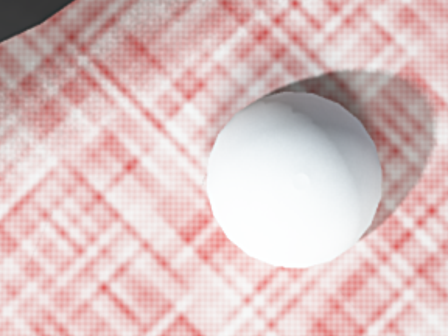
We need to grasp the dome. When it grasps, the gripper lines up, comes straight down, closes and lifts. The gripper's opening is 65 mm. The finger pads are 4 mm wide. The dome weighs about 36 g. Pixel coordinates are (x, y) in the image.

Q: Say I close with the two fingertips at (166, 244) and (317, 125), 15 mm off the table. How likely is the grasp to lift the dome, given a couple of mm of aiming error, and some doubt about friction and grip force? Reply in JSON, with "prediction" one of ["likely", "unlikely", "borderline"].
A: {"prediction": "unlikely"}
